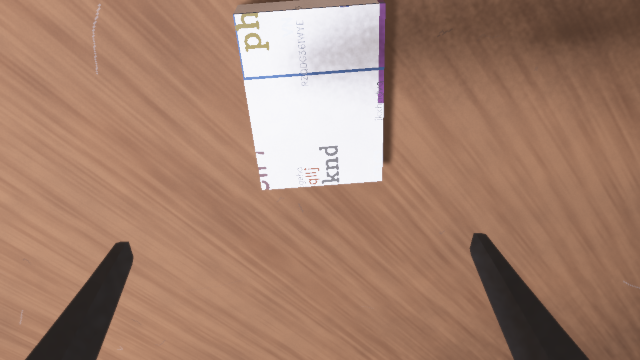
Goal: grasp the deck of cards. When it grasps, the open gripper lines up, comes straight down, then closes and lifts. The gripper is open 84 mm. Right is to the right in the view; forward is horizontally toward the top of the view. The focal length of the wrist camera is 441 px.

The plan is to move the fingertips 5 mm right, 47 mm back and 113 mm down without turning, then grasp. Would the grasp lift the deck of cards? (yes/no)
yes

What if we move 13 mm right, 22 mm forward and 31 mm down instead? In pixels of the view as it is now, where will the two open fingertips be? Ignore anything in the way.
(196, 109) and (496, 106)

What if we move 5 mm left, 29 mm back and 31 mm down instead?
(165, 248) and (412, 242)

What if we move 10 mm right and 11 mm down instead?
(184, 219) and (496, 212)

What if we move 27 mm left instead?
(15, 252) and (362, 243)
